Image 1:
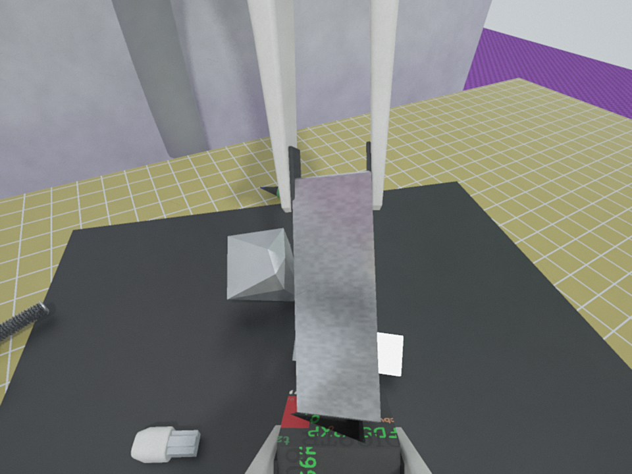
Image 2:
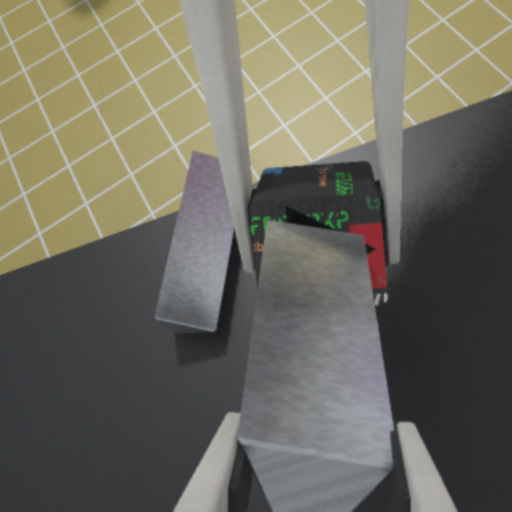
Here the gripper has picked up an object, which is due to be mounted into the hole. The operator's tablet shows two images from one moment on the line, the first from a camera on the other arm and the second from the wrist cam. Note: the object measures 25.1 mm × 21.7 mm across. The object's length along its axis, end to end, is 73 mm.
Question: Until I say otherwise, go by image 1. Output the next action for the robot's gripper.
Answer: Tilt the object's back end 7 deg nearer to the camera, pivoting on its leading end. Twist it 16 deg clockwise, as seen from its back end. Move the object 1.8 mm to the left and 1.5 mm further from the camera. Then guide it straight in.
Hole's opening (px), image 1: (337, 414)
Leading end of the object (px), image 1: (342, 407)
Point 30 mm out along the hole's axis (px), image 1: (335, 322)
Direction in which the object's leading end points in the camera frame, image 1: [0.03, 1.00, -0.07]
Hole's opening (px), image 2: (318, 252)
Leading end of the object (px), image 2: (310, 252)
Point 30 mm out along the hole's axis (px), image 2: (316, 306)
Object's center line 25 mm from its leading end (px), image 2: (310, 309)
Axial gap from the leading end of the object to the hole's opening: 3.2 mm
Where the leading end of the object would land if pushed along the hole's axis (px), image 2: (311, 247)
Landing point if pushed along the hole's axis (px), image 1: (343, 417)
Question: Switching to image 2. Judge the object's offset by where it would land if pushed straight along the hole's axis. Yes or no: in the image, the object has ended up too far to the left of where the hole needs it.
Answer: Yes
